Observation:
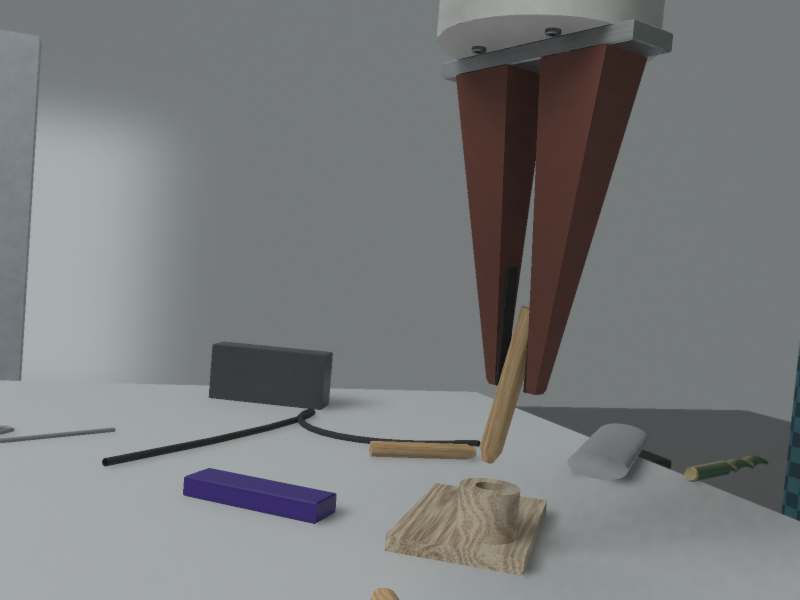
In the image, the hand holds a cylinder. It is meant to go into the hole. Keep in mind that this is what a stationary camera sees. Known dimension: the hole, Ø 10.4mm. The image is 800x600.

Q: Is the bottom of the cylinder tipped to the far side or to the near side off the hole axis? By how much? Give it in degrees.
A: far side, 6 degrees
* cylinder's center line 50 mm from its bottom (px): [527, 324]
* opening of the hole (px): [489, 486]
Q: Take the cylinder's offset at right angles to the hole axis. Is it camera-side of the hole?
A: Yes.
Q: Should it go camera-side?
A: No.
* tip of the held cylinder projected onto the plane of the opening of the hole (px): [485, 488]
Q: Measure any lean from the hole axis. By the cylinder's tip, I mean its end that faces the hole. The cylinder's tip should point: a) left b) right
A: b
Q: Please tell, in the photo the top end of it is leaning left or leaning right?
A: right
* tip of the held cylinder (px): [487, 461]
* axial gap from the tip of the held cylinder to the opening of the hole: 9.6 mm
